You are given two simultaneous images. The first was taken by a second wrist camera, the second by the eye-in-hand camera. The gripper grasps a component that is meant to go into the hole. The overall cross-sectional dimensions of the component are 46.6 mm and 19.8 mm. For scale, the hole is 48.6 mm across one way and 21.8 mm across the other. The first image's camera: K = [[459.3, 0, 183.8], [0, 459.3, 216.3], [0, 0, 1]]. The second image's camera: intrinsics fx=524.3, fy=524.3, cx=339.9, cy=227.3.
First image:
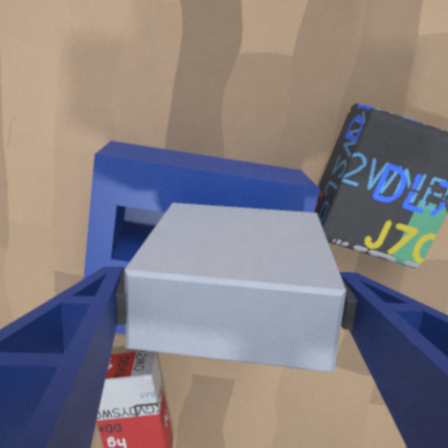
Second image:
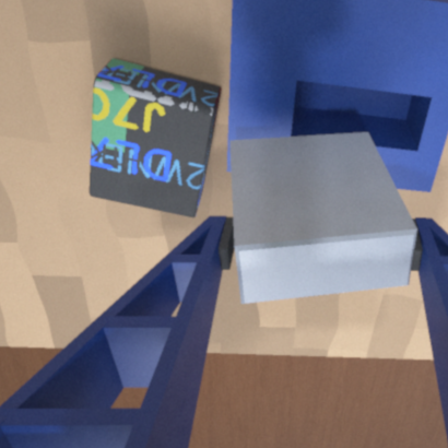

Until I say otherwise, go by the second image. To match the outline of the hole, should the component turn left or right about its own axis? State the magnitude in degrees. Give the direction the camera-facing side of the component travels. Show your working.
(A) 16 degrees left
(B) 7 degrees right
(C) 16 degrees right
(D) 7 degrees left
Across its leading end, its midline runs from [235, 165] to [363, 156]
Matched to the hole, that would run from [235, 157] to [362, 163]
So it's rolled about 7° left
Answer: B
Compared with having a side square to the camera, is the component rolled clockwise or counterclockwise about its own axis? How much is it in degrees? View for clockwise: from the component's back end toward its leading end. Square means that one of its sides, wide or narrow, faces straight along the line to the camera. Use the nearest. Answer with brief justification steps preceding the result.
Across its leading end, its midline runs from [235, 165] to [363, 156]
Square to the camera, that would run from [237, 176] to [362, 145]
So it's rolled about 12° clockwise
Answer: Clockwise, 12 degrees
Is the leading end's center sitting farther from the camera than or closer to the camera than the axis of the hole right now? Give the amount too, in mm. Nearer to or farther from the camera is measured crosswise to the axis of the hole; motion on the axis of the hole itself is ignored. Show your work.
The second image: leading end at [300, 160], hole at [360, 117]
The first image: leading end at [241, 235], hole at [177, 242]
Let g be the gap along the axis, d the offset away from the second image's camera, and s the offset to the right in the second image
s ≈ -22.6 mm
In the second image it looks 9.9 mm out along the axis: 0.42 g + 0.9 d + 0.12 s = 9.9
In the first image it looks -5.0 mm out along the axis: 0.36 g - 0.91 d + 0.19 s = -5.0
Solving: g = 15.4 mm, d = 6.8 mm
Answer: Farther, 6.8 mm
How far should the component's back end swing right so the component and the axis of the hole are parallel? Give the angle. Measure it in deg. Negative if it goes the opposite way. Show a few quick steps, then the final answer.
Leading end at [300, 160]
50 mm back along its center line: [323, 250]
If it were straight, that would be at [299, 250]
The difference has a component of 23.6 px right
At about 3.68 px/mm, that's 23.6 / 3.68 = 6.4 mm
Its back end leans asin(6.4 / 50) = 7° that way, so its leading end points left
Answer: -7
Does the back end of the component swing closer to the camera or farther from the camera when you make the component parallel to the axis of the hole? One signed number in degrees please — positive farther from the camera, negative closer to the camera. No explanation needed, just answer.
-1
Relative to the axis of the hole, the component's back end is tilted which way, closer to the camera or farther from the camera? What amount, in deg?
Farther, 1 degree
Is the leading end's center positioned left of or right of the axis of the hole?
Left
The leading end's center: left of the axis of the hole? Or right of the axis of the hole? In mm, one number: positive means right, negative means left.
-22.6
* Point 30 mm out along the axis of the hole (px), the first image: [173, 277]
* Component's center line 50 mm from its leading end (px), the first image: [231, 306]
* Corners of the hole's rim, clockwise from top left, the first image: [116, 205], [247, 225], [236, 278], [110, 259]
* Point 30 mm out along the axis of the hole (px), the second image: [368, 157]
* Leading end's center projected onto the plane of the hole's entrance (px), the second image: [300, 140]
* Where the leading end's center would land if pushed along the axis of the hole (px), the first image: [237, 220]
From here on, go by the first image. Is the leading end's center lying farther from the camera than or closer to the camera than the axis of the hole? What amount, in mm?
Closer, 7.5 mm
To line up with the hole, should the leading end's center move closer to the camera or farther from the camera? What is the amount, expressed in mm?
Farther, 7.5 mm
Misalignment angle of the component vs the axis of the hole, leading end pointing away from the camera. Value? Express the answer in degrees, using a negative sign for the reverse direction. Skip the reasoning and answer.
1
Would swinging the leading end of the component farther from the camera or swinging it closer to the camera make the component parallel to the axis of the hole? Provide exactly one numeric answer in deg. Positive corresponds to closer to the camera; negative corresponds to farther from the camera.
1
